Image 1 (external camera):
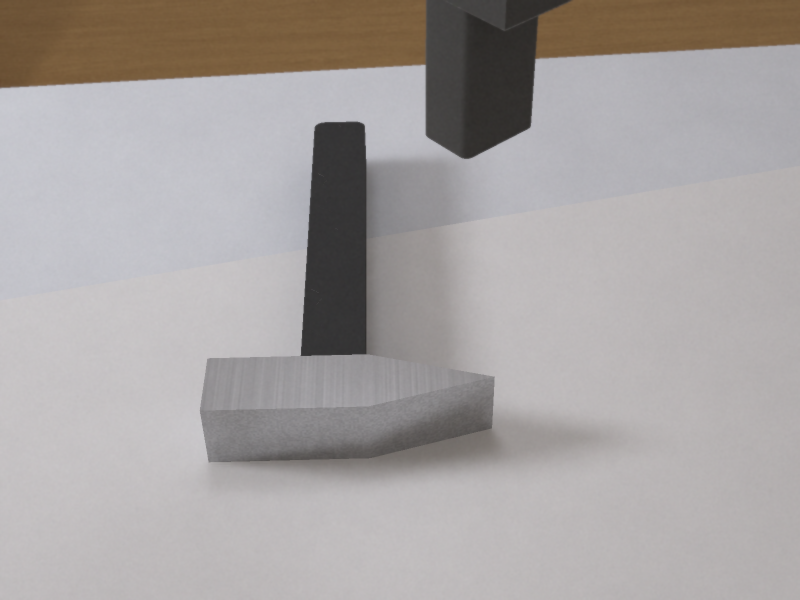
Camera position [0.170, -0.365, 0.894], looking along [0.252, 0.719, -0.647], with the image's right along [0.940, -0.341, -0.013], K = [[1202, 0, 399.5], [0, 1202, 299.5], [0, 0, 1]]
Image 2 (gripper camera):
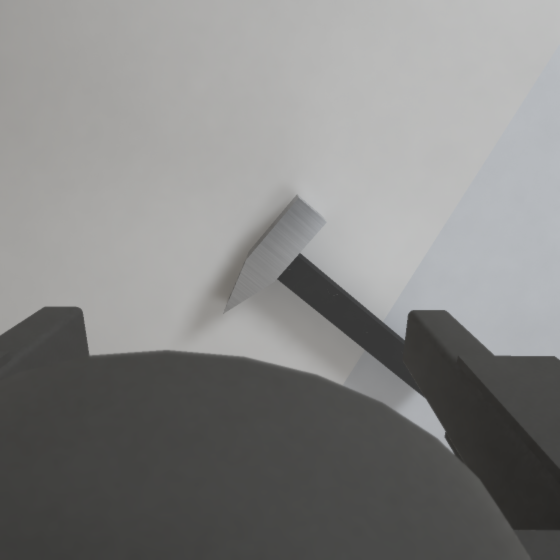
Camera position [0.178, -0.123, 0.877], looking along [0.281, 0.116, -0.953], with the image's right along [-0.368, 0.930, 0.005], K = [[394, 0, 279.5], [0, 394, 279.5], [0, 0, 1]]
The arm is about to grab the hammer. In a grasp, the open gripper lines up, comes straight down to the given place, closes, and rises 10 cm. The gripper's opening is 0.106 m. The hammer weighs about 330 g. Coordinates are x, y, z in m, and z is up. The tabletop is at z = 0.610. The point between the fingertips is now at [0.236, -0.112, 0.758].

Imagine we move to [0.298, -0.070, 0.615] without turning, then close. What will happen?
A finger hits the hammer on the way in.

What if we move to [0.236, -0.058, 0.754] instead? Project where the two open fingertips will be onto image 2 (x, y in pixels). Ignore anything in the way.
[240, 379] and [535, 382]

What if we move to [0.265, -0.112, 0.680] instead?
[140, 318] and [336, 319]
